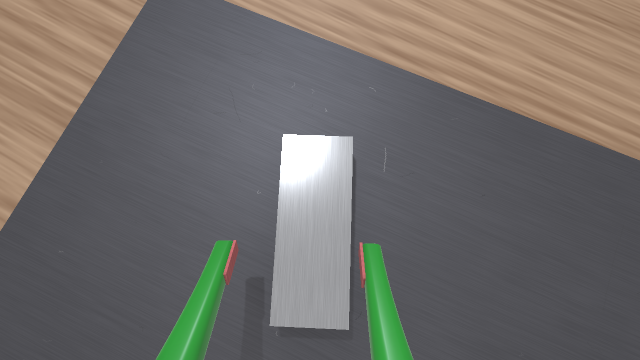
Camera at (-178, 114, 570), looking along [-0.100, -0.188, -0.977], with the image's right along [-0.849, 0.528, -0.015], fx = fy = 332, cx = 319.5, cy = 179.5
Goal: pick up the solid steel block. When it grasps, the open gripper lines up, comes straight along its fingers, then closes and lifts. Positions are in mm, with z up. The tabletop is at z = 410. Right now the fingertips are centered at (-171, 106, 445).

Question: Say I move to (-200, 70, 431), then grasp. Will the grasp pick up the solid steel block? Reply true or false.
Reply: false

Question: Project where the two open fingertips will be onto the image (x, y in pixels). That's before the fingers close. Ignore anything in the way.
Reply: (264, 137) and (366, 139)

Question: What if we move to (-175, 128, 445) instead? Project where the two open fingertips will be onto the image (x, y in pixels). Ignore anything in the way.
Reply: (277, 289) and (402, 292)

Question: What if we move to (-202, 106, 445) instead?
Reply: (308, 201) and (427, 203)
